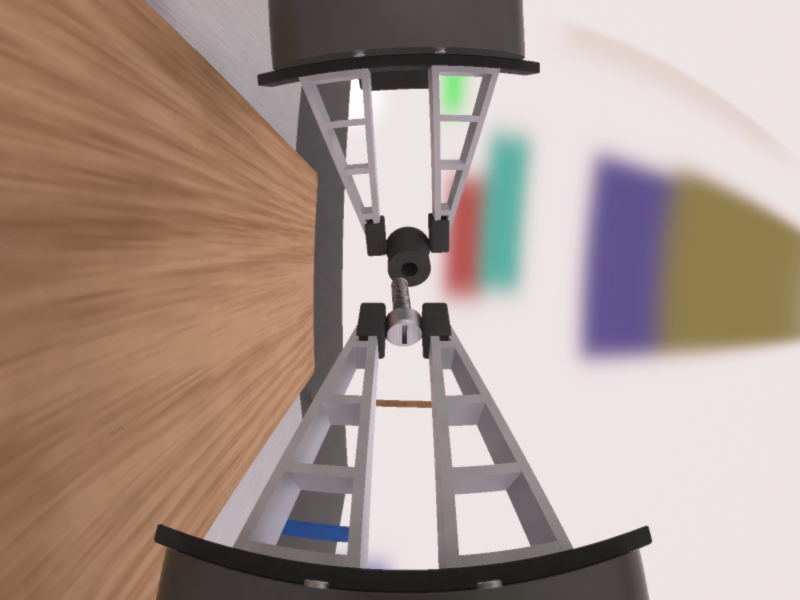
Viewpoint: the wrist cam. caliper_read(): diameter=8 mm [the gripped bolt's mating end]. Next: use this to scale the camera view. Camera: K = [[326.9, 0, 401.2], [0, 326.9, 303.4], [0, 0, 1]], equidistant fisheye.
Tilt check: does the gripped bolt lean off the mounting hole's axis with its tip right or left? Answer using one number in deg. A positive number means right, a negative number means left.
-2.6

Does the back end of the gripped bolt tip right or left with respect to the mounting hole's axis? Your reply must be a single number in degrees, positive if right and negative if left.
2.6

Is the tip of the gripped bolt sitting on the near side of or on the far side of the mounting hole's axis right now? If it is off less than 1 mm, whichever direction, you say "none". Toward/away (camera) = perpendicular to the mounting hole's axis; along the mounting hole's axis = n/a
Near side

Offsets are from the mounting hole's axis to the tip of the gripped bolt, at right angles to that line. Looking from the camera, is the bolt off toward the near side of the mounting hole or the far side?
Near side

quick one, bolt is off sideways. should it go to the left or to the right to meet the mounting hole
to the right

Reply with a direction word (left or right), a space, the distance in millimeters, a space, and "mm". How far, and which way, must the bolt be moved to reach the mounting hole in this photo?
right 5 mm
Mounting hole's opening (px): (409, 269)
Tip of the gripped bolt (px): (399, 284)
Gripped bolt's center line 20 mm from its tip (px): (402, 312)
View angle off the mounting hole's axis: 34.0 degrees
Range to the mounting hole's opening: 17.2 cm
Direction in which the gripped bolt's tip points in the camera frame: [-0.07, -0.64, 0.76]
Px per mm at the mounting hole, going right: 1.9
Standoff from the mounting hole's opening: 19 mm
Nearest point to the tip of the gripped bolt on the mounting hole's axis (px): (410, 292)
